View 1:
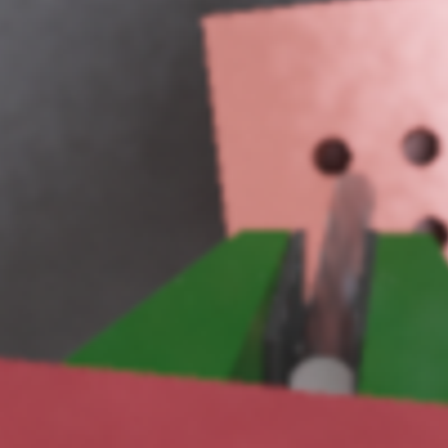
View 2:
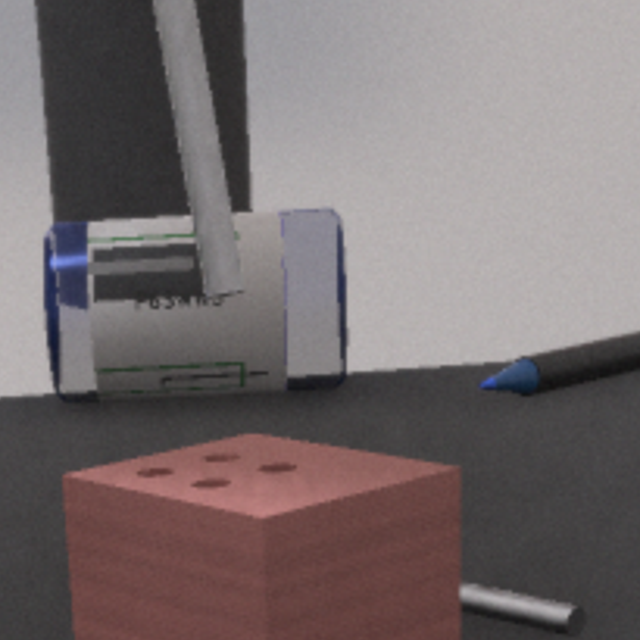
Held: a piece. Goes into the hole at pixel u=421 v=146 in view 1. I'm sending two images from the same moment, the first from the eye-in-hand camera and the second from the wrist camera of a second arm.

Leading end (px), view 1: (354, 193)
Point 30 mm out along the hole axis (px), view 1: (422, 134)
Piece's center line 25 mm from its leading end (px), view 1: (344, 258)
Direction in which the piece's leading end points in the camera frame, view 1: [0.01, -0.28, 0.96]
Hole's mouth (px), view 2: (211, 483)
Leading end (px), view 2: (225, 294)
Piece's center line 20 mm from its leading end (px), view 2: (194, 117)
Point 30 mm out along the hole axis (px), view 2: (197, 213)
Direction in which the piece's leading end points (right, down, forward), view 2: [0.18, 0.97, 0.15]
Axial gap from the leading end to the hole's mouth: 2.0 cm
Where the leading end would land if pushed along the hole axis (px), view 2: (233, 467)
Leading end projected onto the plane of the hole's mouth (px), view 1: (360, 195)

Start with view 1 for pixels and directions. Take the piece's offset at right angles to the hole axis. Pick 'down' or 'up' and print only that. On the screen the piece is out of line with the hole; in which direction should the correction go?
up

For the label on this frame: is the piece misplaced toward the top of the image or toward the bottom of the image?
Bottom

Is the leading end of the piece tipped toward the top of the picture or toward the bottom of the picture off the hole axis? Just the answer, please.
Up

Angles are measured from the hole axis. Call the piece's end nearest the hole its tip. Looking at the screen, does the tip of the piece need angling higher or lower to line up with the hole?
Lower

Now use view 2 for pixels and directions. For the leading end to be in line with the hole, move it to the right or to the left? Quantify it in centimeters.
0.3 cm left

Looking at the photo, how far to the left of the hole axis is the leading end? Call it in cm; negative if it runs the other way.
-0.3
